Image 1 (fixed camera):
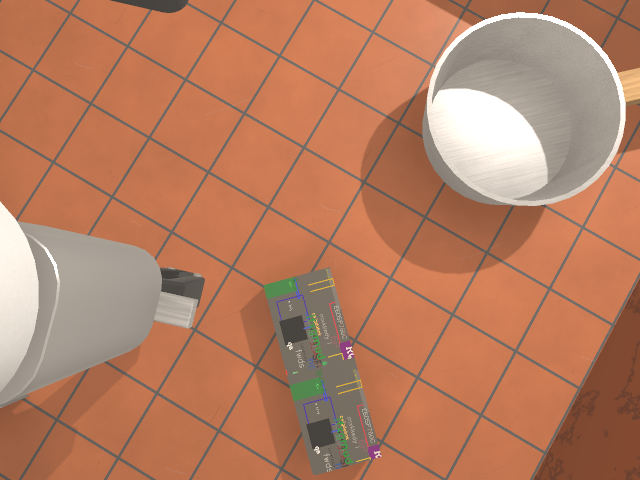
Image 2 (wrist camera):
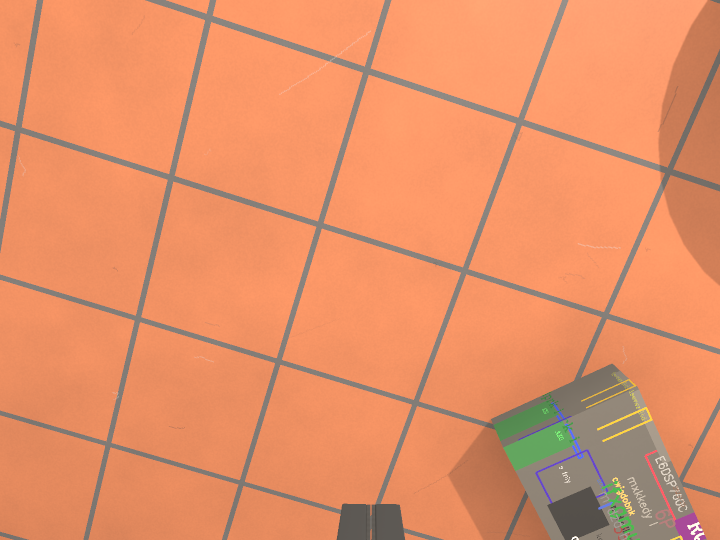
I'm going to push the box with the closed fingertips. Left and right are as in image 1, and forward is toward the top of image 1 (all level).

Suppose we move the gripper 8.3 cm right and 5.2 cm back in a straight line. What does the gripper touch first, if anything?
Nothing
